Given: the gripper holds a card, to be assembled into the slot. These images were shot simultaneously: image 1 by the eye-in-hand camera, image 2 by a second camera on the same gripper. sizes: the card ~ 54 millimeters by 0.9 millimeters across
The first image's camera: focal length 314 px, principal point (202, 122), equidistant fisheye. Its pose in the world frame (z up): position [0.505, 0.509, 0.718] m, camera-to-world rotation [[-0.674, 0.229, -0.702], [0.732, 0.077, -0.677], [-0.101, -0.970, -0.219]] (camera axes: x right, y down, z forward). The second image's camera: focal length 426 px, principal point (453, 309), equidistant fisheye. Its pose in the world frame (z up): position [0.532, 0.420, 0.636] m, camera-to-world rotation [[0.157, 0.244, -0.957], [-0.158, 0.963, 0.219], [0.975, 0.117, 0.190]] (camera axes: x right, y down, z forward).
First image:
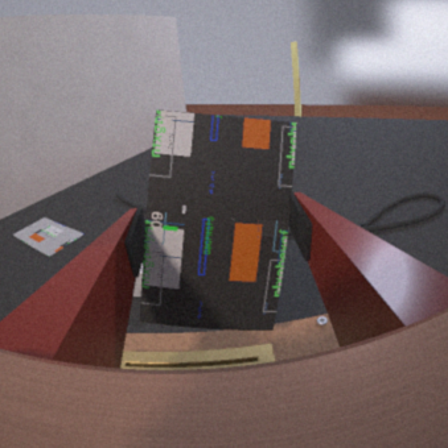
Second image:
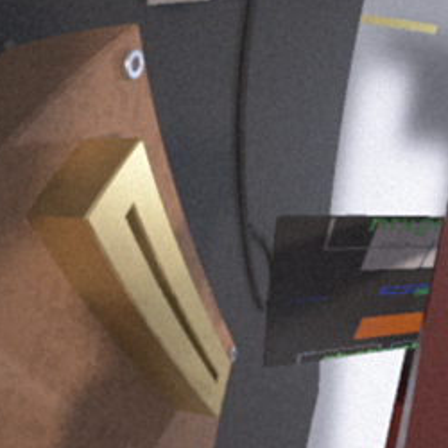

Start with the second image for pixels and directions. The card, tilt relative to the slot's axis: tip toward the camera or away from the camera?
toward
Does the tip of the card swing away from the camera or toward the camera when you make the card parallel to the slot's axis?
away
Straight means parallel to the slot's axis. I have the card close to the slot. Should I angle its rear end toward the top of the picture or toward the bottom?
Bottom
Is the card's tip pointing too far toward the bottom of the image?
Yes
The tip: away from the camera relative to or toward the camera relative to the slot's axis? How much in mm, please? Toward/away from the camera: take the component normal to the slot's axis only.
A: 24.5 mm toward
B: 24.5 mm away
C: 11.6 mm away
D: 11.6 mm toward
C
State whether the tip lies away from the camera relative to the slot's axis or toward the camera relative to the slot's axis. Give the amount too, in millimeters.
11.6 mm away
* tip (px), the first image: (206, 328)
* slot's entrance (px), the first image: (190, 364)
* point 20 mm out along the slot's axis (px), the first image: (183, 337)
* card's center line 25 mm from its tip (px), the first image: (212, 273)
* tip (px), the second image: (266, 310)
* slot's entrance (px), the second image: (182, 318)
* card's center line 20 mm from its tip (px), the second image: (357, 302)
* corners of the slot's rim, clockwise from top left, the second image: (133, 205), (219, 374), (217, 382), (126, 217)
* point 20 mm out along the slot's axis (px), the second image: (282, 331)
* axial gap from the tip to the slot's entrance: 13.8 mm
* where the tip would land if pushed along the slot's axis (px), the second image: (206, 302)
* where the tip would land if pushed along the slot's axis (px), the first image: (209, 347)
